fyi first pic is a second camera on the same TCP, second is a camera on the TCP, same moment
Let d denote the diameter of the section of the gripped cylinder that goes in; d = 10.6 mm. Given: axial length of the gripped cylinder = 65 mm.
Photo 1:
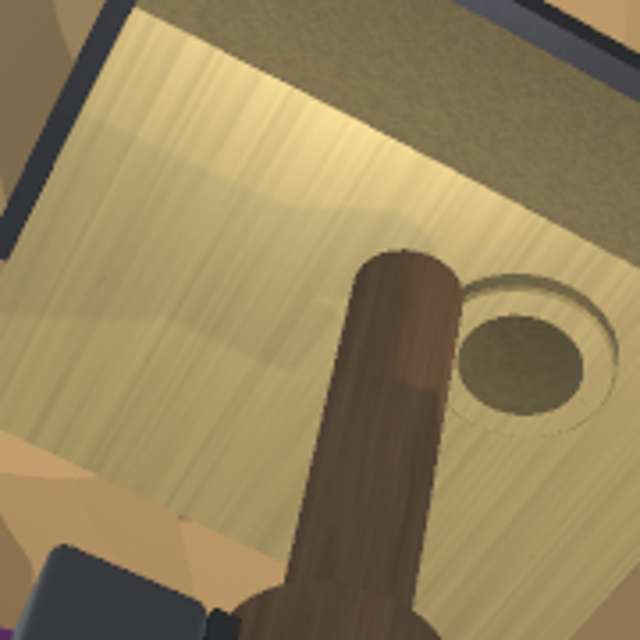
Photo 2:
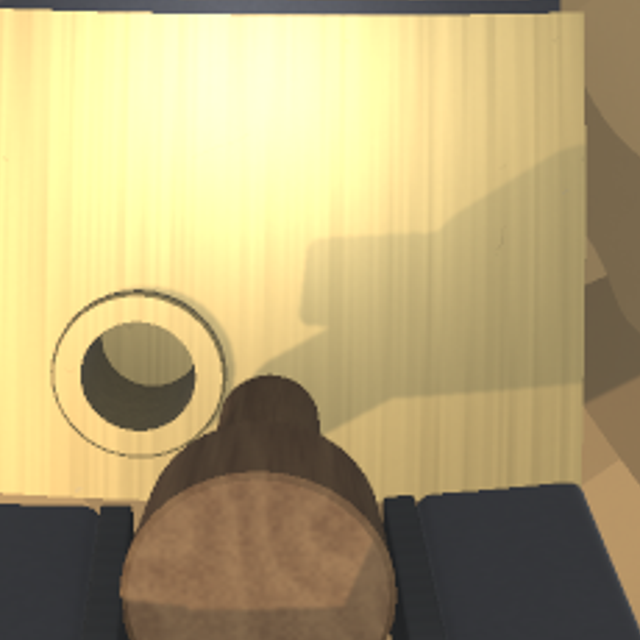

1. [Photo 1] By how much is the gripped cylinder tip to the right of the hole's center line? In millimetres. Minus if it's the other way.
-12

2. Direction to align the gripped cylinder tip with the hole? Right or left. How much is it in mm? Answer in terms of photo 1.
right, 12 mm

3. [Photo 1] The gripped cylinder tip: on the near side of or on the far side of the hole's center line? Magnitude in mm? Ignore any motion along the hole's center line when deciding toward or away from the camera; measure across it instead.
near side, 9 mm

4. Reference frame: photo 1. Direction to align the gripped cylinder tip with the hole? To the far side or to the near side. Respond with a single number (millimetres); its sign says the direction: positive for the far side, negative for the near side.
9

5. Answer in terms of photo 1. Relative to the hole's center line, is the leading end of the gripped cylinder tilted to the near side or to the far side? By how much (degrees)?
near side, 2°

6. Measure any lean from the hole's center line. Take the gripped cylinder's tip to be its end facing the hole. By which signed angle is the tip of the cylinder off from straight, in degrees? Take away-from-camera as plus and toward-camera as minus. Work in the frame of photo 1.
-2°
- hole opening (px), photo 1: (520, 366)
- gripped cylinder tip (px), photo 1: (407, 294)
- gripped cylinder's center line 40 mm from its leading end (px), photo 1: (346, 604)
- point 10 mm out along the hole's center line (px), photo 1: (510, 431)
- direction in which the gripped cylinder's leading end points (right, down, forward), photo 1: [0.12, -0.70, 0.71]
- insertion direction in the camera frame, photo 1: [0.13, -0.67, 0.73]
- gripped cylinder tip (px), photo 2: (269, 421)
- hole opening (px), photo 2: (137, 376)
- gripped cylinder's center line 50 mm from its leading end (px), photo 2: (261, 542)
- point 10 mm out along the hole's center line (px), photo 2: (131, 394)
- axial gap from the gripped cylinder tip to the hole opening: 3 mm
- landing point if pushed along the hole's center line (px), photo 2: (268, 415)
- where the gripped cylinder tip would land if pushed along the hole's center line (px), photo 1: (412, 273)
